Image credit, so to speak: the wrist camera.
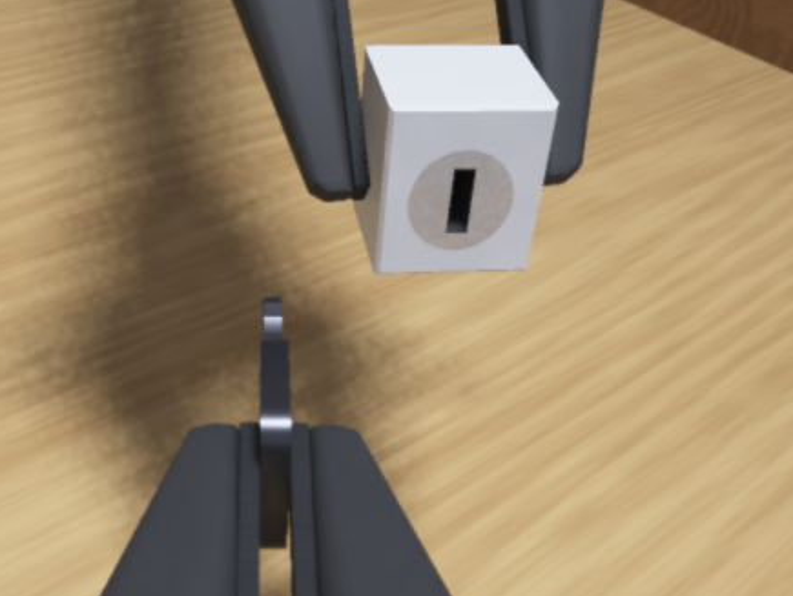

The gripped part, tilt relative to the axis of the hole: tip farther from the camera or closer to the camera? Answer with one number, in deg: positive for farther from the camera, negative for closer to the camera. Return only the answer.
2
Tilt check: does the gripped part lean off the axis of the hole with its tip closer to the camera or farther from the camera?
farther
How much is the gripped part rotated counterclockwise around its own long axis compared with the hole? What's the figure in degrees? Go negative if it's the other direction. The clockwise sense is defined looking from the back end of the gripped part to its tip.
0
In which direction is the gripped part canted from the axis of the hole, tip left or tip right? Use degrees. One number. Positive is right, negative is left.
4
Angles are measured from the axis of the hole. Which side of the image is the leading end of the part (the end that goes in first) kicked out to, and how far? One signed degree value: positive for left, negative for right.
-4°
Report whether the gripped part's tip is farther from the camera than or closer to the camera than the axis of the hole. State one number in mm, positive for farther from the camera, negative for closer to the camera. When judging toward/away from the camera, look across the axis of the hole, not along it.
4.7
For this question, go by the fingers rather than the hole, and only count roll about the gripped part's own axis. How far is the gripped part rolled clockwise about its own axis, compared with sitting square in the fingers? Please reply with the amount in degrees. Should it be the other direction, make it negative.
0
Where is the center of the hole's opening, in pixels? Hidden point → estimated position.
[460, 201]
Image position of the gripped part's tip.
[271, 311]
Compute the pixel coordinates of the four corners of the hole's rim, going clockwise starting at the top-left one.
[454, 168], [476, 168], [466, 233], [445, 233]
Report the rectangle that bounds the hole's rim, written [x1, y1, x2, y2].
[445, 168, 476, 233]
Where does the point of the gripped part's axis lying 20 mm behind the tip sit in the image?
[272, 394]
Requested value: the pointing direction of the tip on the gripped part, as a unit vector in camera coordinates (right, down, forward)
[-0.02, -0.67, 0.75]
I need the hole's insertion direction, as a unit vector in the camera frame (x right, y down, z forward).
[-0.10, -0.67, 0.74]
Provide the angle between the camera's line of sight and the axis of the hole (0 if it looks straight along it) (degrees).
30
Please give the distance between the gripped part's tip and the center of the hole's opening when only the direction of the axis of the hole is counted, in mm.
4.8
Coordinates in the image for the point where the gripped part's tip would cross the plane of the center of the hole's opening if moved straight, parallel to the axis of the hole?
[268, 294]
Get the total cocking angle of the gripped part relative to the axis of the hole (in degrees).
5
